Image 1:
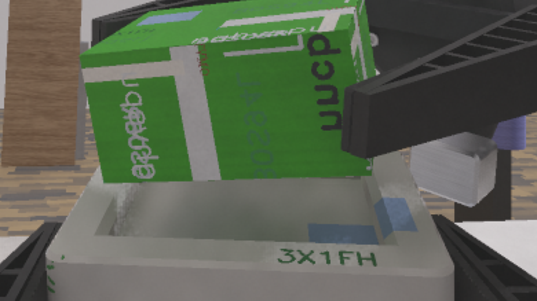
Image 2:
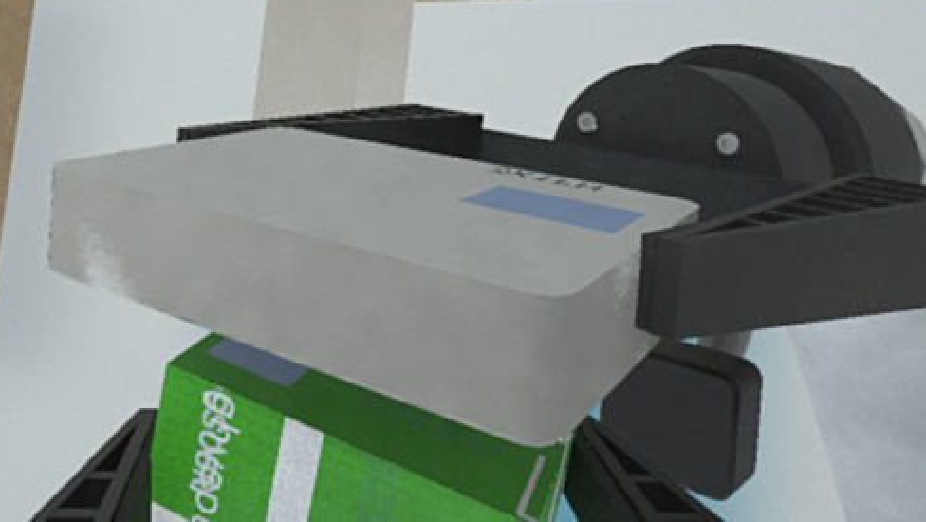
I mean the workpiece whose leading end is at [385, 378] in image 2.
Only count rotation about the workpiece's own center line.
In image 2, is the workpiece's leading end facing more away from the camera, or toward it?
toward

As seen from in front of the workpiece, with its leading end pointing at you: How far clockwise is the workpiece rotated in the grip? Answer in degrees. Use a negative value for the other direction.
25
